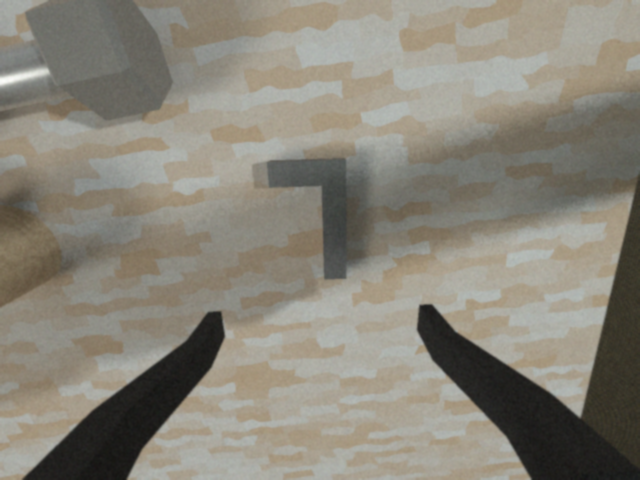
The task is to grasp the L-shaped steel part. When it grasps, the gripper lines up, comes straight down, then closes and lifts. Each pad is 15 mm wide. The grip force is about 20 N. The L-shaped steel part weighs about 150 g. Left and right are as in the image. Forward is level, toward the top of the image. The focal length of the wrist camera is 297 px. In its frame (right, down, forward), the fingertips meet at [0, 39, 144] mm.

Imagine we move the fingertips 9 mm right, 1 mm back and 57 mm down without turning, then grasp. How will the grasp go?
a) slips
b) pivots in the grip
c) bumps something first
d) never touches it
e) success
e
